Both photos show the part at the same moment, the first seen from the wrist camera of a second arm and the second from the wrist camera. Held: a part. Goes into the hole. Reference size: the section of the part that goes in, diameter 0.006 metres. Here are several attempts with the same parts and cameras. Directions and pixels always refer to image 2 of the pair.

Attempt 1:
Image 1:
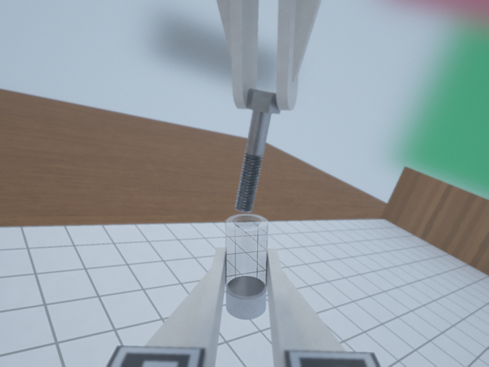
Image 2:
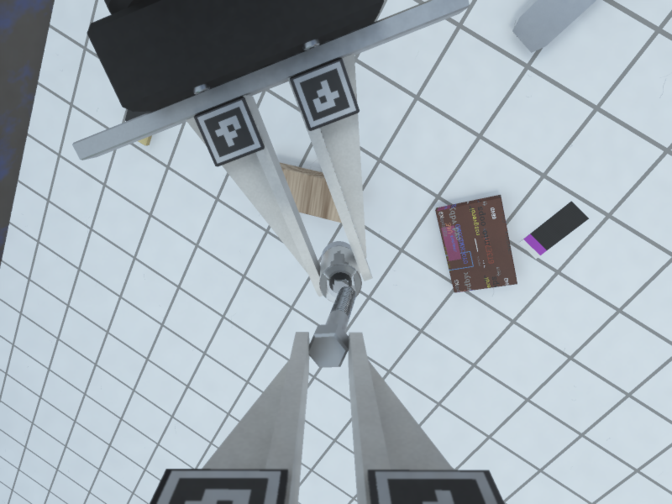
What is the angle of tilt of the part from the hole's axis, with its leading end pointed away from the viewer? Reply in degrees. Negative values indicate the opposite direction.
-2
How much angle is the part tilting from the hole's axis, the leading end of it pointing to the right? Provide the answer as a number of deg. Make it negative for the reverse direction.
10
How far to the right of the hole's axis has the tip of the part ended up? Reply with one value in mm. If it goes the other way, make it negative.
2
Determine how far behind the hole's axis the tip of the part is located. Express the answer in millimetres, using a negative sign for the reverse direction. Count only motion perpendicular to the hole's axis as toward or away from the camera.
3
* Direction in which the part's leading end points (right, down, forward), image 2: [0.16, -0.29, 0.94]
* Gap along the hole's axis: 3 mm

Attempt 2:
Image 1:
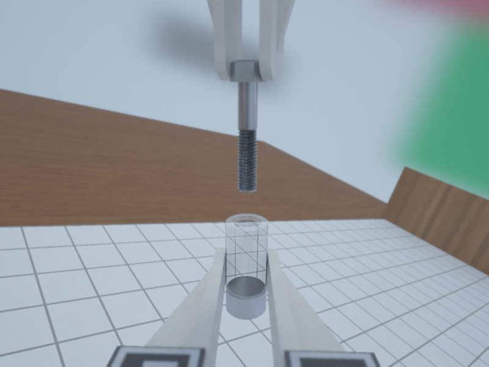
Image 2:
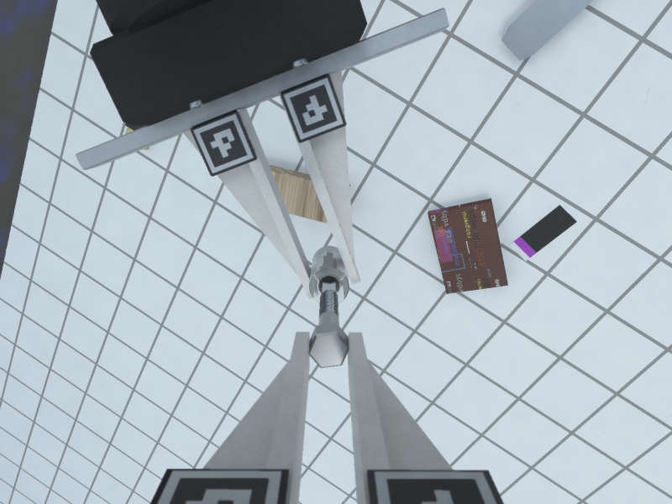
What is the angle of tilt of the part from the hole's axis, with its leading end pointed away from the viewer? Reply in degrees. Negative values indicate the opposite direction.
0
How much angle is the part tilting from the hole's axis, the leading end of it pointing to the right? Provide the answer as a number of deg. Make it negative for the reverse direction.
0
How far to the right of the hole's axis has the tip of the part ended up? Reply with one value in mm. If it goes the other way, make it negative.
0
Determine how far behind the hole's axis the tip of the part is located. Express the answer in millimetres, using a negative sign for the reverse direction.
0
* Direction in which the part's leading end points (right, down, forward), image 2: [0.00, -0.26, 0.97]
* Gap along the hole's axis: 11 mm
